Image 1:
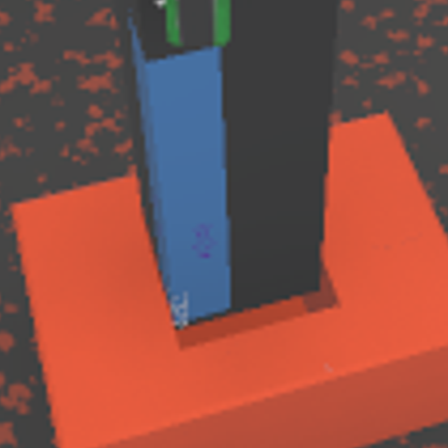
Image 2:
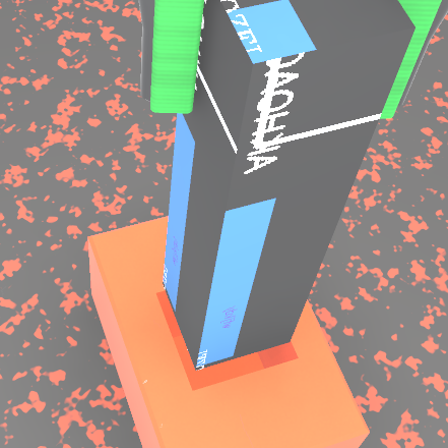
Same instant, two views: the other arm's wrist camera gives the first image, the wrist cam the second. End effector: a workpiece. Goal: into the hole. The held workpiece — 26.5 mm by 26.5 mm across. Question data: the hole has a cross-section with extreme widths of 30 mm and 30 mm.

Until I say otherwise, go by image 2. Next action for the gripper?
Shift the workpiece 1.5 mm toward the viewer. Then guide it straight in.
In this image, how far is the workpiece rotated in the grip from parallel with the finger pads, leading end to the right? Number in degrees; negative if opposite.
0
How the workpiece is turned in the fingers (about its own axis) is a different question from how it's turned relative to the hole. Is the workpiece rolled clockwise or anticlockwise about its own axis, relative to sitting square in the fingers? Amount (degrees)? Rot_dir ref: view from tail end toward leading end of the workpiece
anticlockwise, 18°
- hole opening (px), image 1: (238,257)
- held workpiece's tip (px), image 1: (228,248)
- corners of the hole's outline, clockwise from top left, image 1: (141,212), (290,174), (340,305), (179,350)
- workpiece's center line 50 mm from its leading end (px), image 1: (221,77)
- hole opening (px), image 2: (226,325)
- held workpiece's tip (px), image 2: (225,312)
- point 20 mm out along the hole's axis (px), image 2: (234,289)
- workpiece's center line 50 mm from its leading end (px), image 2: (249,207)
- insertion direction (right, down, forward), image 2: [-0.06, 0.50, 0.86]
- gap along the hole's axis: 4.1 mm
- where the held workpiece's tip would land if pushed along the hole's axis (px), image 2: (223,319)
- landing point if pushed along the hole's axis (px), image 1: (229,259)
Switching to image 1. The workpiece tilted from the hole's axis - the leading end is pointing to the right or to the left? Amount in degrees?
0°
